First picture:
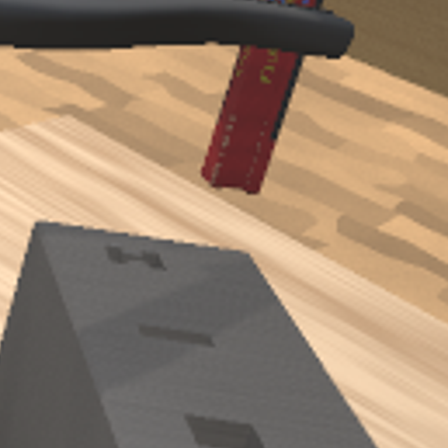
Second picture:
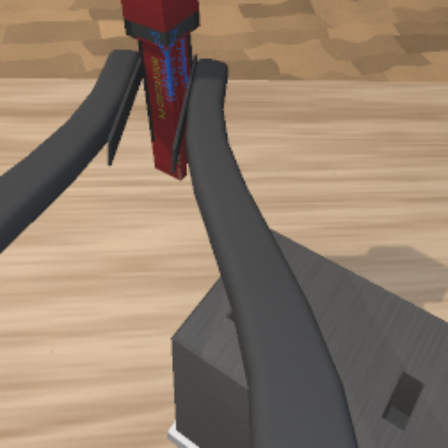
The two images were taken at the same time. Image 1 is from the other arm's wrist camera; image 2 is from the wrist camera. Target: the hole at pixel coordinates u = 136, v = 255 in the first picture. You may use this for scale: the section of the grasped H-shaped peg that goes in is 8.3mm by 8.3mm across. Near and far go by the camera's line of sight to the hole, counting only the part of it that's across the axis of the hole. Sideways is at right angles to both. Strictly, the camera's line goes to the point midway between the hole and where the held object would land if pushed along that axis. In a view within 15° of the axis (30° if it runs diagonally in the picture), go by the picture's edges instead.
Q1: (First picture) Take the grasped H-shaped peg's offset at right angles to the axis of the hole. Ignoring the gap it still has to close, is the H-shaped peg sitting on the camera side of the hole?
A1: No
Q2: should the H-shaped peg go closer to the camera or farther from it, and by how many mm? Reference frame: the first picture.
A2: closer to the camera, 41 mm
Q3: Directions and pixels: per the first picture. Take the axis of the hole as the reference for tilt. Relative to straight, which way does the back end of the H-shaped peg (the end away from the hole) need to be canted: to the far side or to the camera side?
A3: Camera side
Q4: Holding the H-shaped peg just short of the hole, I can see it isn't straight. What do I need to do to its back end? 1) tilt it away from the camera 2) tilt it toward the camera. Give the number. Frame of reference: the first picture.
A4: 2
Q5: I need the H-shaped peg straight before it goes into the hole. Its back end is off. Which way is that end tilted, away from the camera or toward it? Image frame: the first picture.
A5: Away from the camera.
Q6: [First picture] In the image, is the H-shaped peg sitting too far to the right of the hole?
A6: Yes
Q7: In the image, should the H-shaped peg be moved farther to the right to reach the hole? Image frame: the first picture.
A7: No
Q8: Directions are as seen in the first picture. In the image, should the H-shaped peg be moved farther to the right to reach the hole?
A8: No
